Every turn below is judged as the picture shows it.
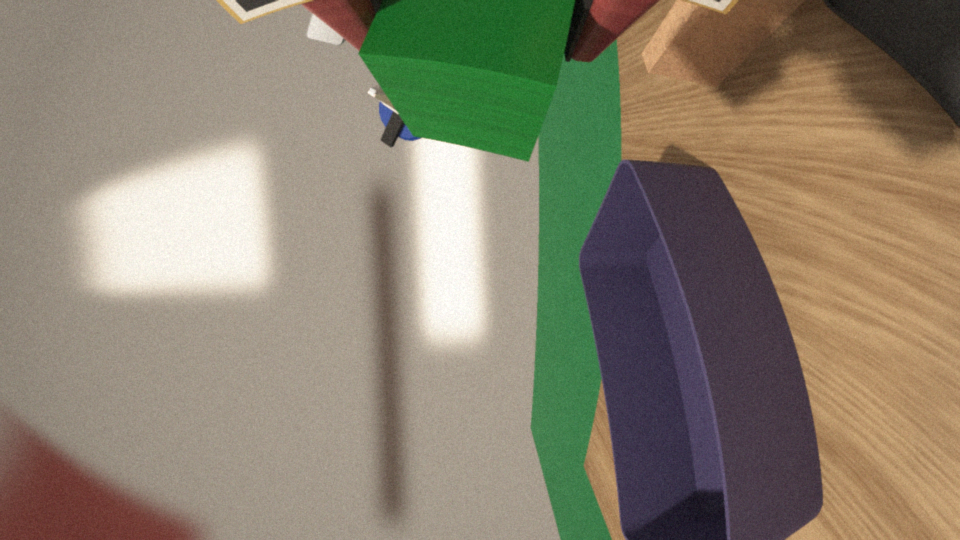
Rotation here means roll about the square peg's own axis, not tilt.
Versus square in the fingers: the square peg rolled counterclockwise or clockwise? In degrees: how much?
15.2° clockwise
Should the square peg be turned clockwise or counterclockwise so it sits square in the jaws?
Counterclockwise
